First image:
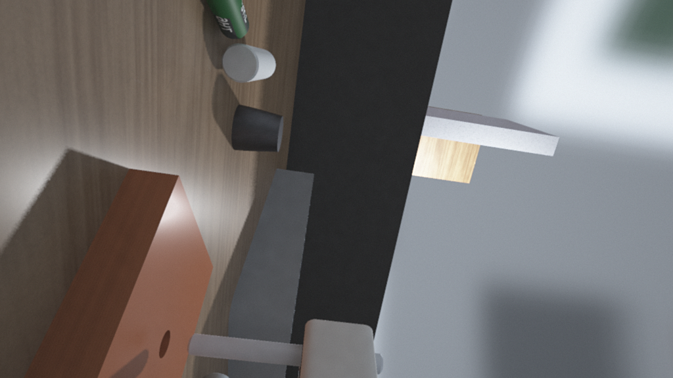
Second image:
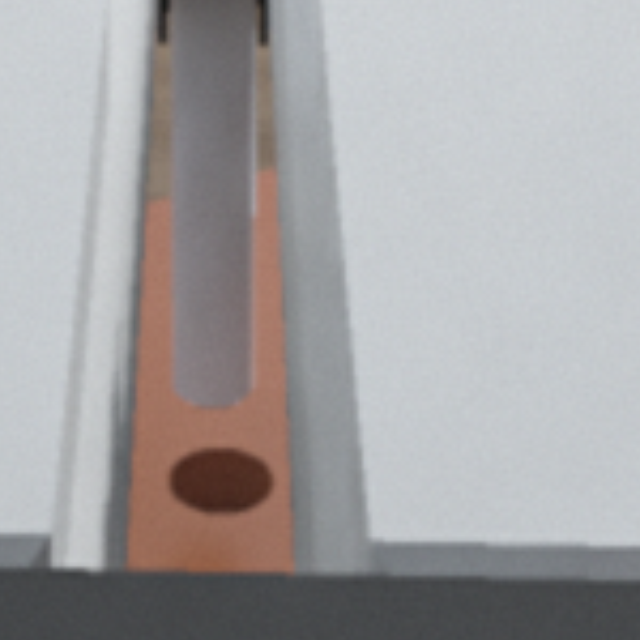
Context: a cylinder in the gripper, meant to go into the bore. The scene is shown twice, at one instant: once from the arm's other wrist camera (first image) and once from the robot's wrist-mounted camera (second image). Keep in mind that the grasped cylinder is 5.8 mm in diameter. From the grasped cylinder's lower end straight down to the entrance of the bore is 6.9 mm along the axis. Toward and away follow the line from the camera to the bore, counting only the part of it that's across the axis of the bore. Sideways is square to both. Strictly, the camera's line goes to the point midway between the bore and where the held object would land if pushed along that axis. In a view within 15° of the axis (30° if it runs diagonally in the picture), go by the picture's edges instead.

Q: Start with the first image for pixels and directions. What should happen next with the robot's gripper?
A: Shift the cylinder 0.7 mm toward the bottom of the picture. Then guide it straight in.
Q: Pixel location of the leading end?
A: (189, 343)
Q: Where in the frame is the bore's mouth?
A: (164, 344)
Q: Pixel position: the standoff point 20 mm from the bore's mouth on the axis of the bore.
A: (235, 351)
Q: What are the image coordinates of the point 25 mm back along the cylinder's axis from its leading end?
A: (276, 353)
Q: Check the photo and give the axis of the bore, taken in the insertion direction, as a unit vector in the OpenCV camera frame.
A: [-0.99, -0.14, -0.08]
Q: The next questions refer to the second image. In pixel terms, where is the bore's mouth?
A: (220, 480)
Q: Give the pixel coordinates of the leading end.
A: (212, 391)
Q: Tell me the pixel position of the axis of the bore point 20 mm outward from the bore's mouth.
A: (222, 228)
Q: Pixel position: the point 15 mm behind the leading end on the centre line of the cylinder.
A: (213, 201)
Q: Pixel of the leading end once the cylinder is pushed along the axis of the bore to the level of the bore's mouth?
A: (212, 476)
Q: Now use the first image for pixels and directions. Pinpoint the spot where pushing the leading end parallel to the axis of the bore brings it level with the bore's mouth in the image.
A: (165, 341)
